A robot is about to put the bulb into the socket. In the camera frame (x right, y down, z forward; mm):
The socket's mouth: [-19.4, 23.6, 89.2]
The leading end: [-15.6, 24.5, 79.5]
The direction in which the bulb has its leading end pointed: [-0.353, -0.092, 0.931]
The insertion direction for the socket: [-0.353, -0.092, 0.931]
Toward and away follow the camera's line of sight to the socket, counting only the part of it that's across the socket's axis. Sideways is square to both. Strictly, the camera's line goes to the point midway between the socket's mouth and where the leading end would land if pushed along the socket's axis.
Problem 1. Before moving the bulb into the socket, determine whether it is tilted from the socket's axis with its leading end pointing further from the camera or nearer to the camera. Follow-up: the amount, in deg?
0.0 degrees

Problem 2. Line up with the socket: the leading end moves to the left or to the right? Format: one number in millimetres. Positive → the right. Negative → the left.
0

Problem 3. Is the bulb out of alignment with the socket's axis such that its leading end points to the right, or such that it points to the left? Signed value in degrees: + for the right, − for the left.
0.0
